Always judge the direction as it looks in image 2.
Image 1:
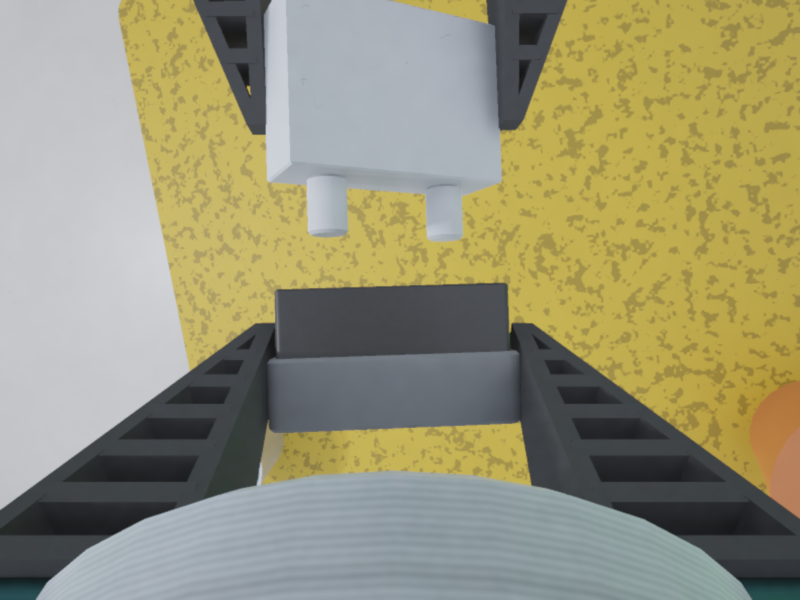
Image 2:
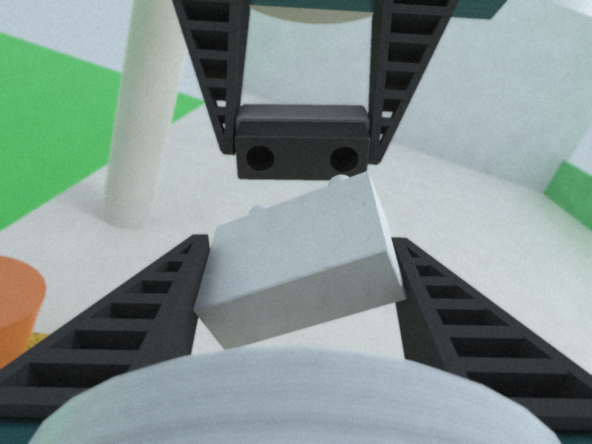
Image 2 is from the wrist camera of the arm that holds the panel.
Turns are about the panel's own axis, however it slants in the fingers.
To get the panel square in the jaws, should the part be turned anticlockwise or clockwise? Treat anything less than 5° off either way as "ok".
clockwise

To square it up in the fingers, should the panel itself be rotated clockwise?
yes
